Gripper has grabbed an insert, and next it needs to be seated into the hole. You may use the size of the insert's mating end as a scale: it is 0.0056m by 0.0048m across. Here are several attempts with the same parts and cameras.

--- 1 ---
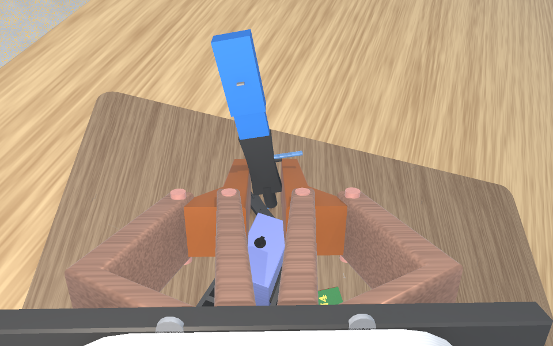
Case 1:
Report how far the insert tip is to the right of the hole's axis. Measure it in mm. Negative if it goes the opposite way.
5.1
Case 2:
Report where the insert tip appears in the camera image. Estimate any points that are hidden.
[271, 204]
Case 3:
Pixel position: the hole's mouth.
[260, 242]
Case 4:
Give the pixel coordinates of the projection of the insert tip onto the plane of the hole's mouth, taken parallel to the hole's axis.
[271, 241]

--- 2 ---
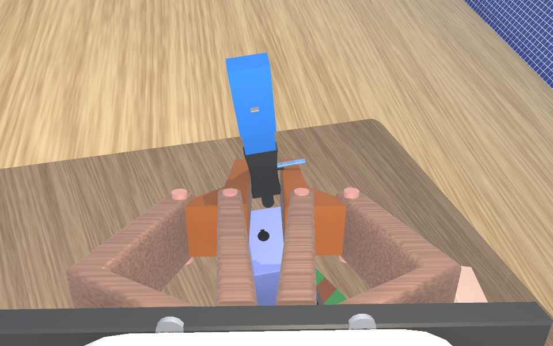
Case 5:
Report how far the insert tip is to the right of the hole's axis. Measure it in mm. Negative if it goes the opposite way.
2.1
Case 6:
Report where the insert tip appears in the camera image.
[268, 203]
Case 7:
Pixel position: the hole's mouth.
[263, 236]
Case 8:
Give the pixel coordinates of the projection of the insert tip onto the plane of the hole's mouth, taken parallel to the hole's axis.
[268, 238]

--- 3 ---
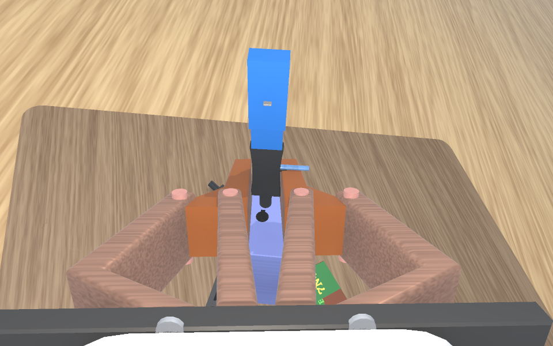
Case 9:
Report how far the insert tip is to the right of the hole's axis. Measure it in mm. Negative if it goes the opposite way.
1.3
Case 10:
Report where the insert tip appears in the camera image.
[265, 203]
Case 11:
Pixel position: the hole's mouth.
[262, 216]
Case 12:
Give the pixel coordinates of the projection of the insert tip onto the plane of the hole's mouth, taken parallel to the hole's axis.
[265, 218]

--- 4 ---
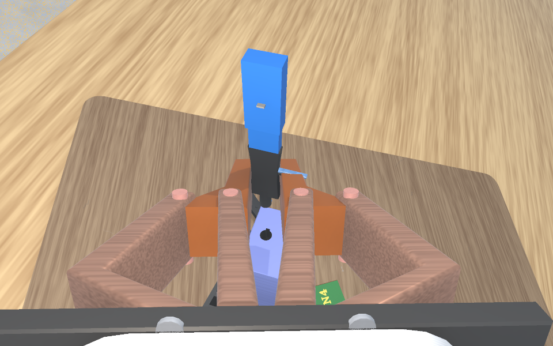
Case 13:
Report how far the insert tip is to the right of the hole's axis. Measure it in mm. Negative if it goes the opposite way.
0.0
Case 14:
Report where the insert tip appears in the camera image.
[265, 203]
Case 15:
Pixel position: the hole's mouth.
[265, 235]
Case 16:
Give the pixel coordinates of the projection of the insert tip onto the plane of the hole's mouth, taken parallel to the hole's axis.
[265, 235]

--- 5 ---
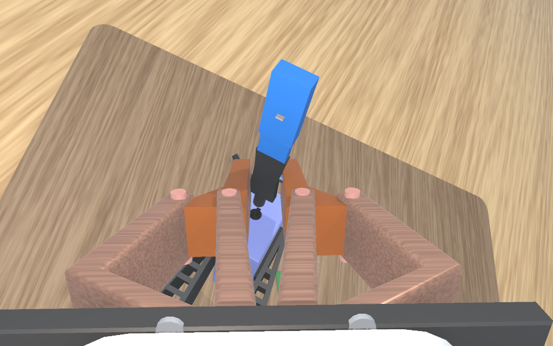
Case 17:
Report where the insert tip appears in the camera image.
[258, 202]
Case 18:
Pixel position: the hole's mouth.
[255, 214]
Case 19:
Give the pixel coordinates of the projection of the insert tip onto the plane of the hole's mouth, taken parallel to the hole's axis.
[255, 214]

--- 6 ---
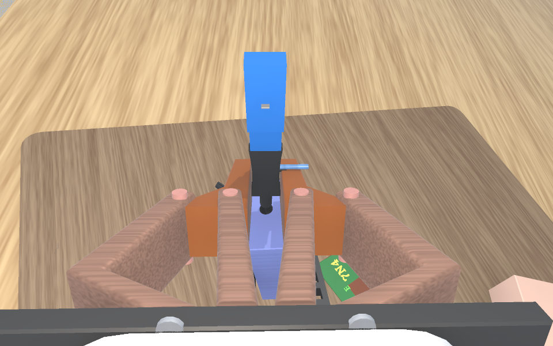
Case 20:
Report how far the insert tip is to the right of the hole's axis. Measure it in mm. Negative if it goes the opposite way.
0.4
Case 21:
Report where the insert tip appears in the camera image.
[265, 203]
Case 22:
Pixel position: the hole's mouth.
[266, 208]
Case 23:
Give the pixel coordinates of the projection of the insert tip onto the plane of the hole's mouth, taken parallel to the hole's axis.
[266, 205]

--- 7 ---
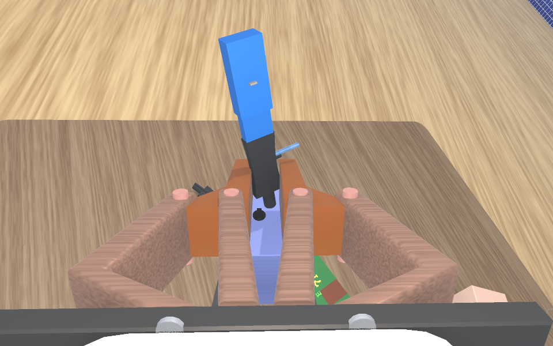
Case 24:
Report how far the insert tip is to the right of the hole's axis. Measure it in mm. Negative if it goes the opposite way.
4.4
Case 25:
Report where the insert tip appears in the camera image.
[270, 204]
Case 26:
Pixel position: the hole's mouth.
[259, 215]
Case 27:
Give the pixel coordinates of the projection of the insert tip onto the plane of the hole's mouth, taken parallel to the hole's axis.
[270, 213]

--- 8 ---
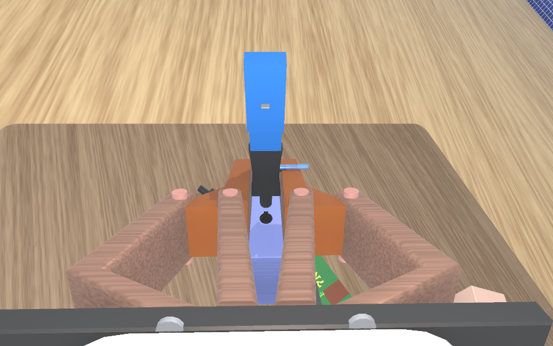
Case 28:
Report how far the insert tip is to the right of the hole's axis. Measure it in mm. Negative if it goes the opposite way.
0.0
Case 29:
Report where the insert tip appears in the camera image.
[265, 203]
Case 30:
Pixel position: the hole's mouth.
[266, 218]
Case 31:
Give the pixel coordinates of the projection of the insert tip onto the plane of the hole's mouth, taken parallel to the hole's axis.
[266, 218]
